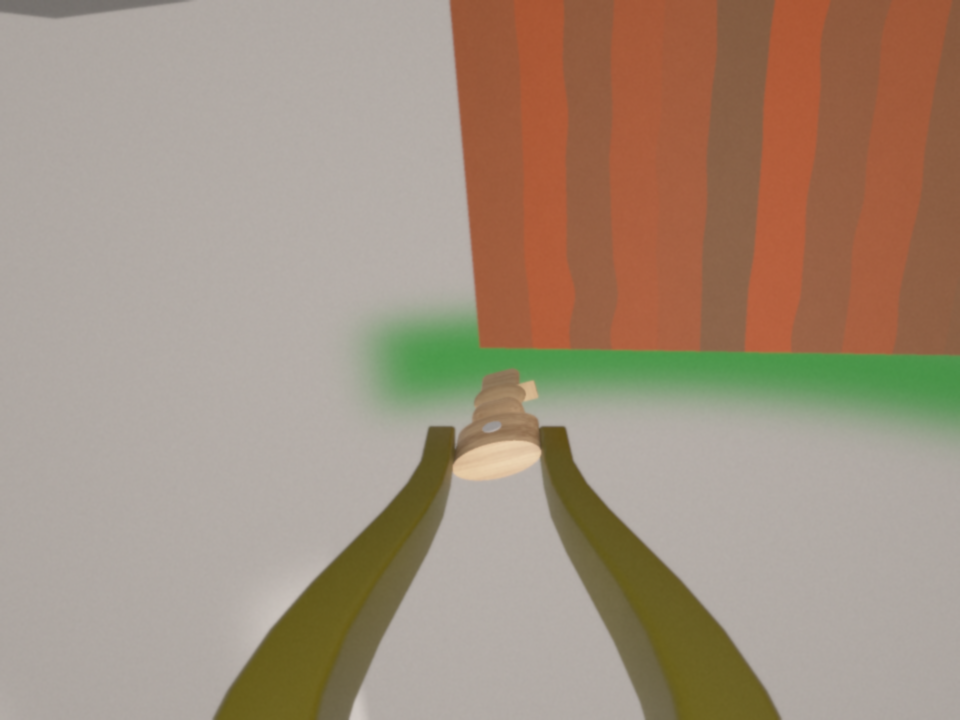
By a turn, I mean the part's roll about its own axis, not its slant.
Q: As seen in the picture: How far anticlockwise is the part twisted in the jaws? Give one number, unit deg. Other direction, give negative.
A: 16

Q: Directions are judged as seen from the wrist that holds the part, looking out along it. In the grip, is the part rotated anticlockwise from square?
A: yes

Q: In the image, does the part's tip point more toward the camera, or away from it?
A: away

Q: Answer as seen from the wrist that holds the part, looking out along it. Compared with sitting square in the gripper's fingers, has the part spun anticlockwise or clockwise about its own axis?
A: anticlockwise

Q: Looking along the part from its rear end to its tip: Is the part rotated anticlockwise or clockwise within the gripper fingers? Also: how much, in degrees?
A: 16° anticlockwise
